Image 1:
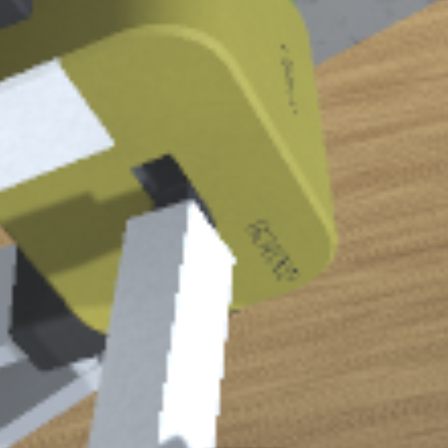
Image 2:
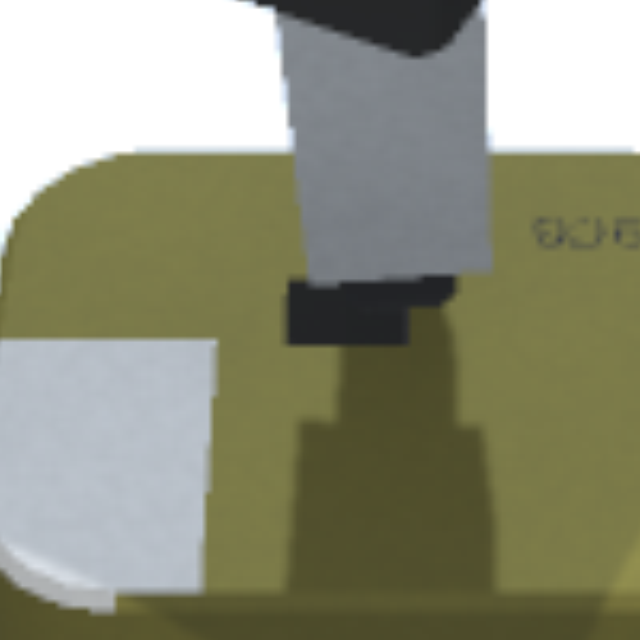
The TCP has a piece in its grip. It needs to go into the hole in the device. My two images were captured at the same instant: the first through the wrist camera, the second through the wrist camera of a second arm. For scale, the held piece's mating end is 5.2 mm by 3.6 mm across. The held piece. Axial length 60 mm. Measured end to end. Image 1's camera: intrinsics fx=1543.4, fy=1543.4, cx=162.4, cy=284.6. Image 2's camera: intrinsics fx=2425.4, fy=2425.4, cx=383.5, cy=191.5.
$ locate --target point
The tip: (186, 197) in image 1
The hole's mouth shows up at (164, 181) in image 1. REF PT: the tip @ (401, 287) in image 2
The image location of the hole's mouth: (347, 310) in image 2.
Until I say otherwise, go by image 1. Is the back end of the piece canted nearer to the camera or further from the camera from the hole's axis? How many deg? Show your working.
If it were straight, the piece would be seen about 45° from end-on
It's seen about 45° from end-on
Its back end leans 45 - 45 = 0°
Final answer: 0°
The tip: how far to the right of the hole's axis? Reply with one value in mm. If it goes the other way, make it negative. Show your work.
Tip at (186, 197), hole at (164, 181)
Gap along the axis ≈ 0.4 mm
Pushed straight in, it lands at (186, 194)
Its miss has a component of 22.0 px to the right
Scale that way ≈ 10.81 px/mm
Offset = 22.0 / 10.81 = 2.0 mm
Final answer: 2.0
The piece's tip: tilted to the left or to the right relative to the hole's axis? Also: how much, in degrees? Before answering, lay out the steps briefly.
Tip at (186, 197)
20 mm back along its center line: (163, 365)
If it were straight, that would be at (195, 364)
The difference has a component of 32.2 px to the left
At about 11.88 px/mm, that's 32.2 / 11.88 = 2.7 mm
Its back end leans asin(2.7 / 20) = 8° that way, so its tip points to the right
Final answer: 8° right
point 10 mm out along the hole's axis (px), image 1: (167, 260)
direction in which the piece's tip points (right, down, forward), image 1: [0.11, -0.74, 0.66]
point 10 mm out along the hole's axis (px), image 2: (344, 156)
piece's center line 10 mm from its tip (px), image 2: (391, 154)
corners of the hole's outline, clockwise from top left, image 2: (287, 277), (407, 277), (408, 344), (284, 344)
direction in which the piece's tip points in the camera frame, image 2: [0.05, 0.61, 0.79]
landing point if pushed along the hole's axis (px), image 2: (401, 293)
